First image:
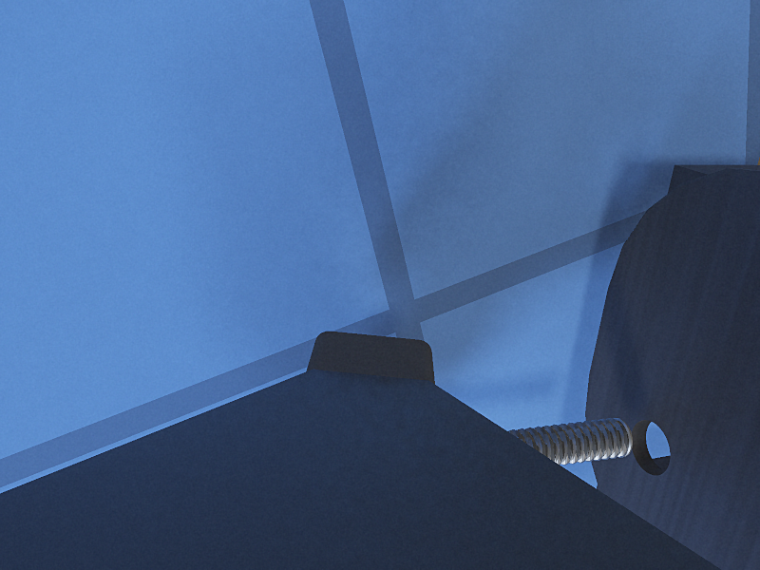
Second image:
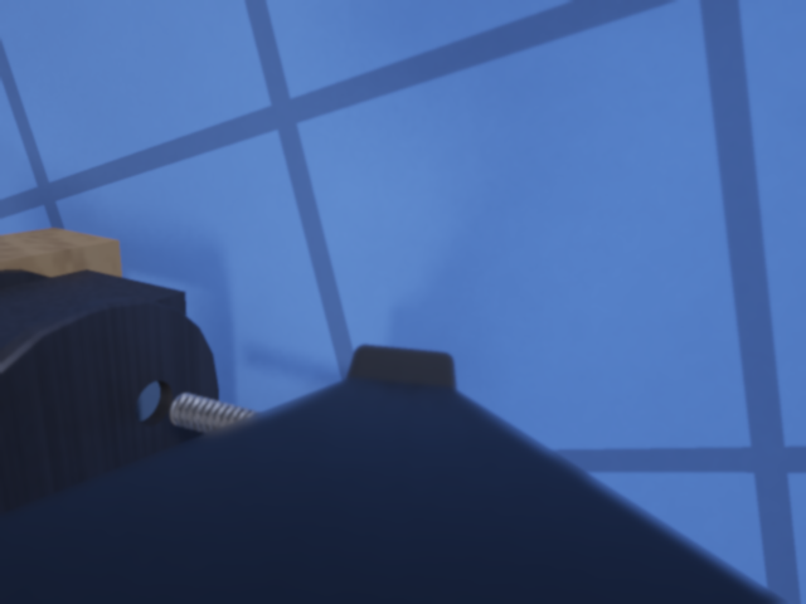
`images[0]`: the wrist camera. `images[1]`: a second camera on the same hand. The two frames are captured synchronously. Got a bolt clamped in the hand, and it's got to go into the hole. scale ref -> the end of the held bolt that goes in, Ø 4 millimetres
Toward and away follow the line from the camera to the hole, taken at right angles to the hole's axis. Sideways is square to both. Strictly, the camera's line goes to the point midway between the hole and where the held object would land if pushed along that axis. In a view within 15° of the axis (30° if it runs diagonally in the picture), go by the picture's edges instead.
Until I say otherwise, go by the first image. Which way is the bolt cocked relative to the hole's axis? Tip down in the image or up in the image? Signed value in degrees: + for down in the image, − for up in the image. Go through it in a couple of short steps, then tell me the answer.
Tip at [621, 436]
10 mm back along its center line: [532, 448]
If it were straight, that would be at [535, 450]
The difference has a component of 3.2 px up in the image
At about 10.86 px/mm, that's 3.2 / 10.86 = 0.3 mm
Its tail end leans asin(0.3 / 10) = 2° that way, so its tip points down in the image
Answer: +2
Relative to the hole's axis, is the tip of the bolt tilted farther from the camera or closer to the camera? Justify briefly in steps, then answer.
Tip at [621, 436]
10 mm back along its center line: [532, 448]
If it were straight, that would be at [535, 450]
The difference has a component of 2.7 px farther from the camera
At about 5.4 px/mm, that's 2.7 / 5.4 = 0.5 mm
Its tail end leans asin(0.5 / 10) = 3° that way, so its tip points closer to the camera
Answer: closer
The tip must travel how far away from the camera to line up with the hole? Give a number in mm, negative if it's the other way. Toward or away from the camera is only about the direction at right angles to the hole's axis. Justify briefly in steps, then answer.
The first image: tip at [621, 436], hole at [649, 447]
The second image: tip at [180, 408], hole at [154, 403]
Let g be the gap along the axis, d the offset away from the first image's camera, and s the offset downward in the first image
s ≈ -1.5 mm
In the first image it looks 2.3 mm out along the axis: 0.77 g + 0.63 d + 0.01 s = 2.3
In the second image it looks -0.4 mm across the axis (down is positive): -0.98 d - 0.22 s = -0.4
Solving: g = 2.4 mm, d = 0.7 mm
Answer: -0.7
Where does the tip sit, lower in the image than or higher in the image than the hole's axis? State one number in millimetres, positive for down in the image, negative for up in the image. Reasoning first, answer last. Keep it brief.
Tip at [621, 436], hole at [649, 447]
Gap along the axis ≈ 2.4 mm
Pushed straight in, it lands at [641, 433]
Its miss has a component of 15.2 px up in the image
Scale that way ≈ 10.39 px/mm
Offset = 15.2 / 10.39 = 1.5 mm
Answer: -1.5
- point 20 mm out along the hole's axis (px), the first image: [470, 478]
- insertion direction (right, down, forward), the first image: [0.94, -0.06, 0.33]
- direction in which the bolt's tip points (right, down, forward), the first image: [0.96, -0.05, 0.28]
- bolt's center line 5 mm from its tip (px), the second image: [216, 418]
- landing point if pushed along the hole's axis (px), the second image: [164, 403]
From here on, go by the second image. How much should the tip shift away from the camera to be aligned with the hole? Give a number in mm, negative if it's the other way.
-1.6
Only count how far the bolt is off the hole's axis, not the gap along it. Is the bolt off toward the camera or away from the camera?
away from the camera
